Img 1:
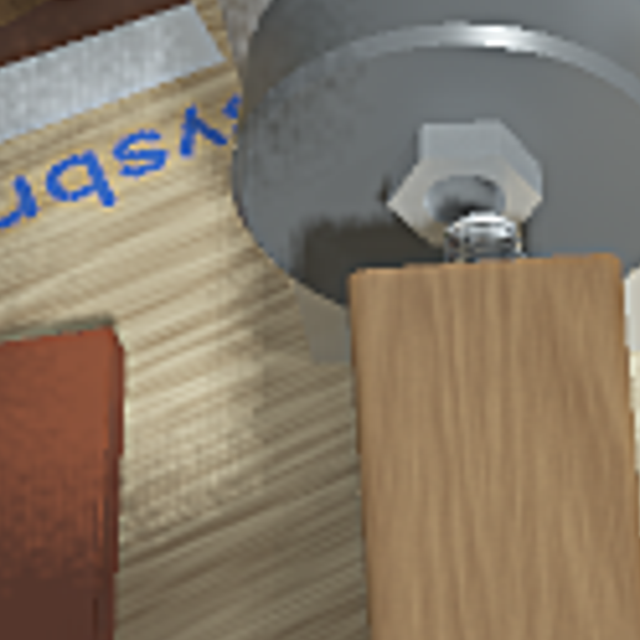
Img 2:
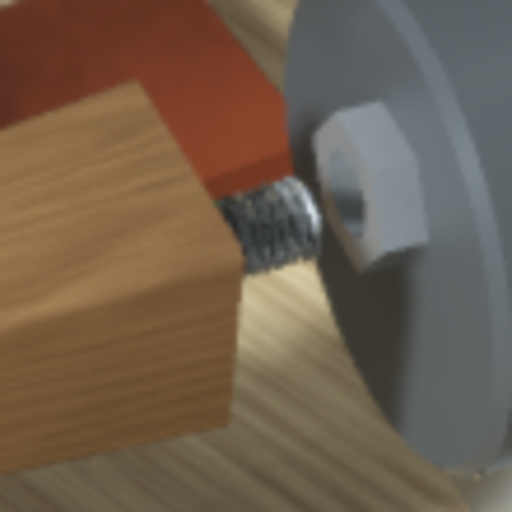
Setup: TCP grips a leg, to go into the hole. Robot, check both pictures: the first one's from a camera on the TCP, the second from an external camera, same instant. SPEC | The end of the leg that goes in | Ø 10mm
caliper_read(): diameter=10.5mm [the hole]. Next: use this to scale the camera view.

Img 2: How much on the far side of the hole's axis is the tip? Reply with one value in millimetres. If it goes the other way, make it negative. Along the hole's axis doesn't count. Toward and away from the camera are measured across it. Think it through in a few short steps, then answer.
Img 2: tip at (304, 217), hole at (347, 193)
Img 1: tip at (481, 237), hole at (465, 201)
Let g be the gap along the axis, d the offset away from img 2's camera, and s the offset downward in img 2
s ≈ 1.4 mm
In img 2 it looks 5.4 mm out along the axis: 0.95 g + 0.32 d = 5.4
In img 1 it looks 2.0 mm across the axis (right is positive): -0.61 d + 0.79 s = 2.0
Solving: g = 6.2 mm, d = -1.5 mm
So: -1.5
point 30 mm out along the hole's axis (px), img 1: (467, 404)
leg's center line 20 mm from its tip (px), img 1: (491, 373)
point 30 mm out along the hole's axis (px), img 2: (103, 258)
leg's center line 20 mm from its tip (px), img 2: (143, 264)
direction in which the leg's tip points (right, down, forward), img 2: [0.93, -0.26, 0.26]
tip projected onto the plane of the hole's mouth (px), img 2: (354, 204)
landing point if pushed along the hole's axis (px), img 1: (481, 199)
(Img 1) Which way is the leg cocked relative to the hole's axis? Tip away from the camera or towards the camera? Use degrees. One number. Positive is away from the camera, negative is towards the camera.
0
